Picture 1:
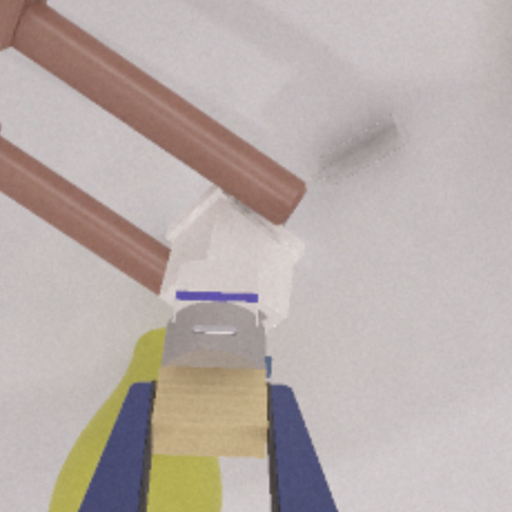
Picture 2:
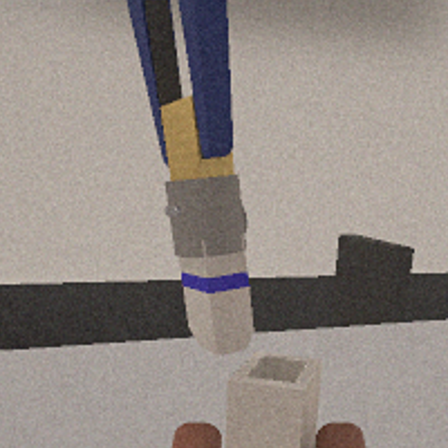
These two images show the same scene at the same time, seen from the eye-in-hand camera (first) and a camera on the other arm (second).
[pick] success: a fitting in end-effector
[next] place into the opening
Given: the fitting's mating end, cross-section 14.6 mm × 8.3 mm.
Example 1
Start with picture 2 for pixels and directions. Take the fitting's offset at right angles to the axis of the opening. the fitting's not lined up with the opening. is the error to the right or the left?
to the left

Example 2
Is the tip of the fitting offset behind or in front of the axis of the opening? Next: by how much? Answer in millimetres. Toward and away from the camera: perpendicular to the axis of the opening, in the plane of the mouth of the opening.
in front, 6.1 mm

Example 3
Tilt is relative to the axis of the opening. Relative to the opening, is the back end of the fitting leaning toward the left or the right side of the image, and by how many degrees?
Toward the left side, 9.2 degrees

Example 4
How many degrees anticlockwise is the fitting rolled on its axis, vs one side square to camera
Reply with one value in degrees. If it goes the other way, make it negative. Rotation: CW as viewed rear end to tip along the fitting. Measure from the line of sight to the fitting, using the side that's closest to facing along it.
21.2

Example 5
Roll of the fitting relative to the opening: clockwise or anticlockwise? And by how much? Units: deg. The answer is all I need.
anticlockwise, 40.4 degrees

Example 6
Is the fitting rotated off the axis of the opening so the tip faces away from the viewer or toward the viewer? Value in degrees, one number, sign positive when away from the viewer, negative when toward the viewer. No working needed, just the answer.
-1.4
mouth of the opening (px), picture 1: (222, 308)
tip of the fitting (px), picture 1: (219, 274)
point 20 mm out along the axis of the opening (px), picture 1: (210, 376)
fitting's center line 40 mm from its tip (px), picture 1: (211, 409)
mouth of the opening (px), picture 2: (278, 368)
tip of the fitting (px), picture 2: (222, 347)
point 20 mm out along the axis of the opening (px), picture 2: (284, 275)
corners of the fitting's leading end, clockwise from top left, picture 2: (199, 346), (226, 340), (246, 349), (219, 355)
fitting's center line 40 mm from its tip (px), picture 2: (196, 141)
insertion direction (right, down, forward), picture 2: [-0.06, 0.95, 0.32]
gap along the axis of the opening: 5.6 mm
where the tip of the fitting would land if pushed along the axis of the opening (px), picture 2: (221, 373)
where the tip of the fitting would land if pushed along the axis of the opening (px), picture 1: (222, 256)

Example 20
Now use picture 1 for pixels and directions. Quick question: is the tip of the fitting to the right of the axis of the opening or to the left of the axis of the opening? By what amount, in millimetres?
left, 2.0 mm

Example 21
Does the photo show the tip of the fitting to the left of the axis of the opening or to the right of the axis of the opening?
left
